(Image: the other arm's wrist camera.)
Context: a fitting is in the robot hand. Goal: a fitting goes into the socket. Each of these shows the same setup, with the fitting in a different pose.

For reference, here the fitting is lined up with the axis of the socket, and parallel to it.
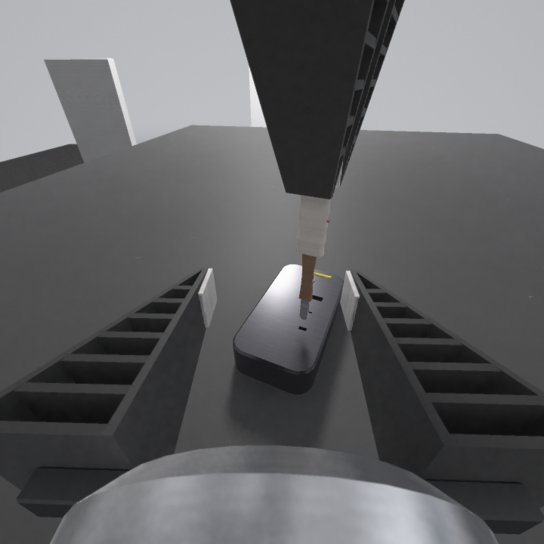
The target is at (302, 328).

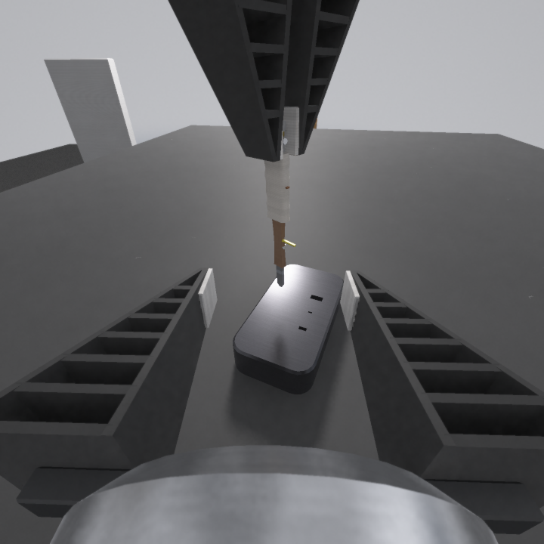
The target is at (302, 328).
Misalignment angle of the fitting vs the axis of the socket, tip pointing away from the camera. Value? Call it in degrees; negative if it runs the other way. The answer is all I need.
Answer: 1
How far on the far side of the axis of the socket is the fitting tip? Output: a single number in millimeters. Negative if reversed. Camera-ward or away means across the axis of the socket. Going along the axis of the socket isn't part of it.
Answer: 16.9
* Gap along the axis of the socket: 15.9 mm

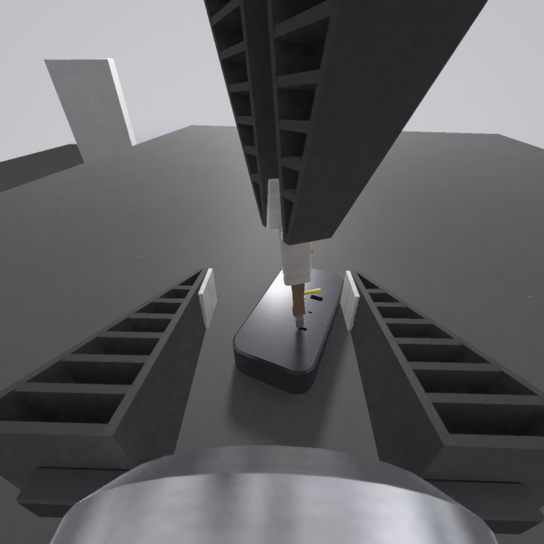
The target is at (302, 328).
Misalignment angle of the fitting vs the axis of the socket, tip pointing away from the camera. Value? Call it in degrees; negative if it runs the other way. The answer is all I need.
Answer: 14
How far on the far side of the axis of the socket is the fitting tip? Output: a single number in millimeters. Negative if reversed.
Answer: 0.4
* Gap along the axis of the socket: 0.4 mm

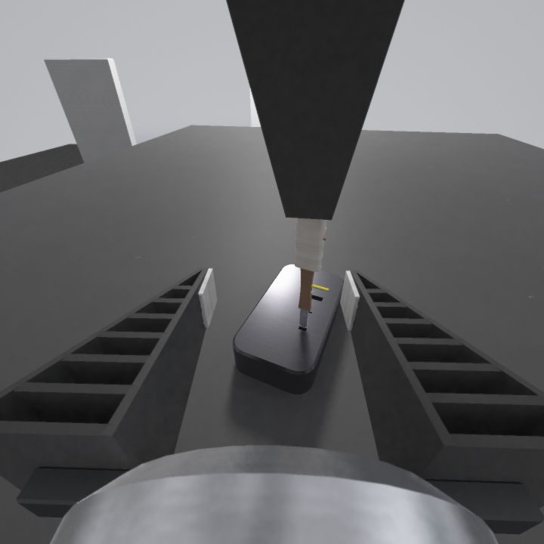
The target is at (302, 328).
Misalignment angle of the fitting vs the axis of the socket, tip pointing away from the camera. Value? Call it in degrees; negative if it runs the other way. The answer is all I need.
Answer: 3
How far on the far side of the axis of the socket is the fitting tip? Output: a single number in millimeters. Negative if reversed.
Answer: 1.2
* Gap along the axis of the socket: 0.7 mm
